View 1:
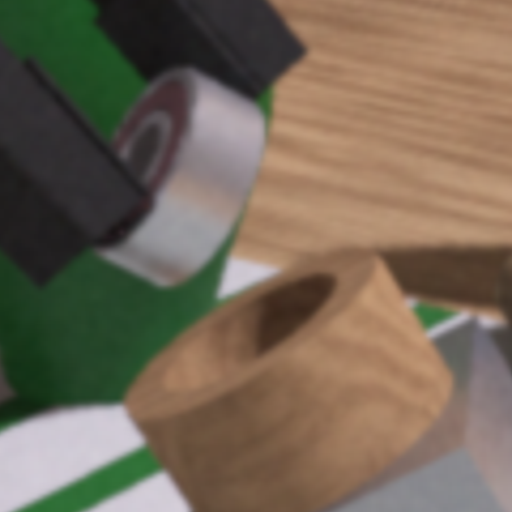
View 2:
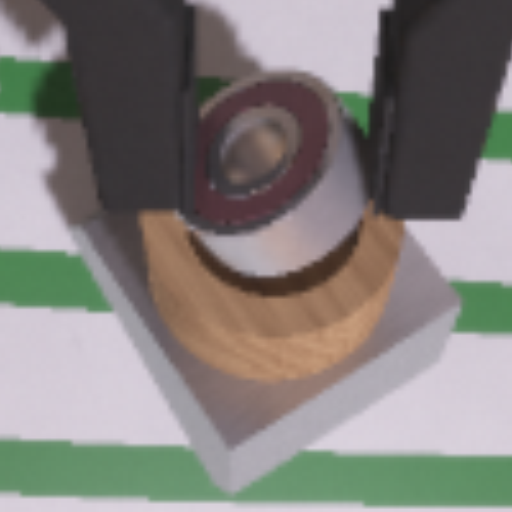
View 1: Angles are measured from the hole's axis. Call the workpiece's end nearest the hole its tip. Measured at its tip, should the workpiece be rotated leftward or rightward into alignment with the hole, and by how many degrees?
Leftward, 28°
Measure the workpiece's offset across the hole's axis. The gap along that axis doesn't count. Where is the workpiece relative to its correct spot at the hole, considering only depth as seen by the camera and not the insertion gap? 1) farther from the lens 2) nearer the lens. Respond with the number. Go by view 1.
2
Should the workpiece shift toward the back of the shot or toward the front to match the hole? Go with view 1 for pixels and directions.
Toward the back
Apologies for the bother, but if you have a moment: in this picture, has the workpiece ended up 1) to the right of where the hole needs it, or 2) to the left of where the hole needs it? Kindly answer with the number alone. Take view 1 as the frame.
1
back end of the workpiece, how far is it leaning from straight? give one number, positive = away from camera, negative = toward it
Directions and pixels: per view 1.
-13°
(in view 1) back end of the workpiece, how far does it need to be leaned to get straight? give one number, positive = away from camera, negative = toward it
+13°
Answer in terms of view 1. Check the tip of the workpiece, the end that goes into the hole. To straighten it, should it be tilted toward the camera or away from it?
Toward the camera
